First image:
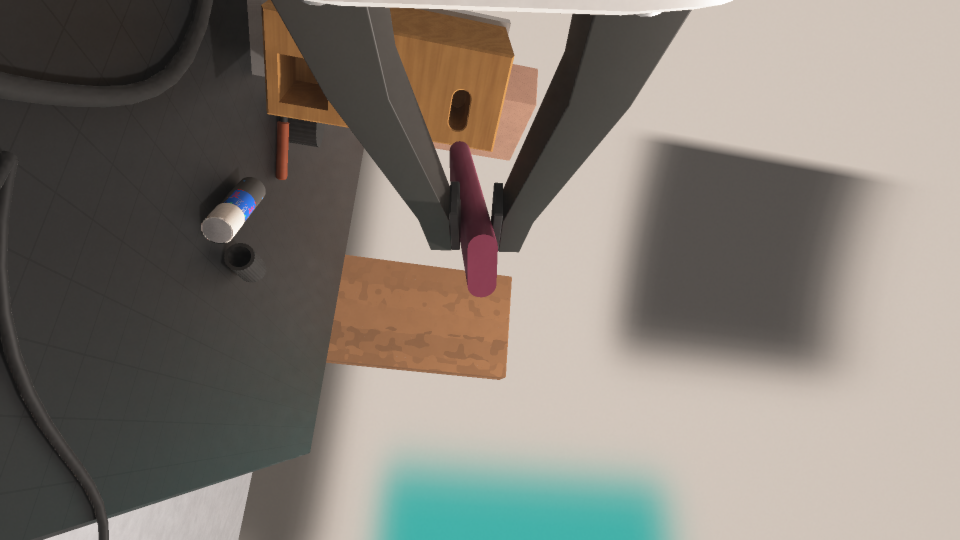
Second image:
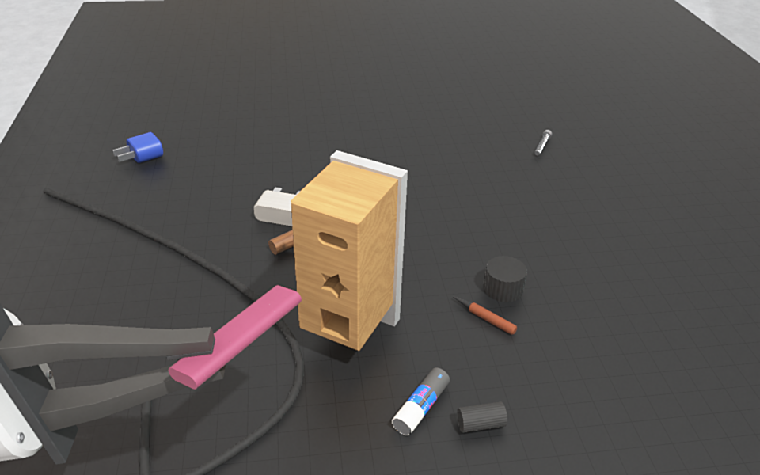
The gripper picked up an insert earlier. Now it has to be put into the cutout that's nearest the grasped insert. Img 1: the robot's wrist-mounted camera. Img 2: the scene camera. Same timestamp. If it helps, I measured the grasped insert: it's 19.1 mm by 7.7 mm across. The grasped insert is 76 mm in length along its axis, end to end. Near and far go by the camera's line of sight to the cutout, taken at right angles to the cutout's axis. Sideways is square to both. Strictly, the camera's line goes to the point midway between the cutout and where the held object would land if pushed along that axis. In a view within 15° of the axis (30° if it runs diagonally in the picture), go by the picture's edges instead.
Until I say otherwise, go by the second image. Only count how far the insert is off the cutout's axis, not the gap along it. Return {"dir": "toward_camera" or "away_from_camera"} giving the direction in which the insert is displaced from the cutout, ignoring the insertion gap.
{"dir": "toward_camera"}
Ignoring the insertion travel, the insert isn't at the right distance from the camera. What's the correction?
Move it farther from the camera.
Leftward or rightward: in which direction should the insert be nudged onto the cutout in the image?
Leftward
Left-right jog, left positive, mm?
1.3 mm
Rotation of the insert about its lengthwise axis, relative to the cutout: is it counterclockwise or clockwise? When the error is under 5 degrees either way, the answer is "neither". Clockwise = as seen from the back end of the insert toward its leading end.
counterclockwise
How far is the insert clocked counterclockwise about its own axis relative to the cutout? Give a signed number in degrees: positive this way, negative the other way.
10
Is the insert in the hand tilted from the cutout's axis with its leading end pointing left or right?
right
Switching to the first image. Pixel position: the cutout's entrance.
(459, 111)
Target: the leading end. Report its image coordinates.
(459, 165)
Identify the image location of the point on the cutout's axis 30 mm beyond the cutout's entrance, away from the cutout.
(459, 137)
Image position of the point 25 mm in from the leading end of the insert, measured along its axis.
(465, 190)
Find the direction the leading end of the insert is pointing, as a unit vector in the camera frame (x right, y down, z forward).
[-0.12, -0.50, 0.86]
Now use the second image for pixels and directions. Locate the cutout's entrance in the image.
(332, 241)
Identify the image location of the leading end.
(287, 294)
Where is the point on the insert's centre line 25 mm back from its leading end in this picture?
(256, 319)
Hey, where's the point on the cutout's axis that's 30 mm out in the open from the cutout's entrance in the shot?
(306, 270)
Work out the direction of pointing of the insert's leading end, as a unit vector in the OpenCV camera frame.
[0.55, -0.45, 0.70]
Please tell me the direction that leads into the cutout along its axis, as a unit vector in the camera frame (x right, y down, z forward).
[0.44, -0.54, 0.72]
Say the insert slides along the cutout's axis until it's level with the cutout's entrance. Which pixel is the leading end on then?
(334, 241)
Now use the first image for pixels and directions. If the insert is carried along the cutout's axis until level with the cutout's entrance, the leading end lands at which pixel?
(459, 114)
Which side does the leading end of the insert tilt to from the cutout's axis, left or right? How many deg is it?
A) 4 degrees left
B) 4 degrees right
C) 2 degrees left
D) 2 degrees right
A
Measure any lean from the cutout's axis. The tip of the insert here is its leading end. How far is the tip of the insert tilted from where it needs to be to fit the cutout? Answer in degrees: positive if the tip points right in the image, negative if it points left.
-4°
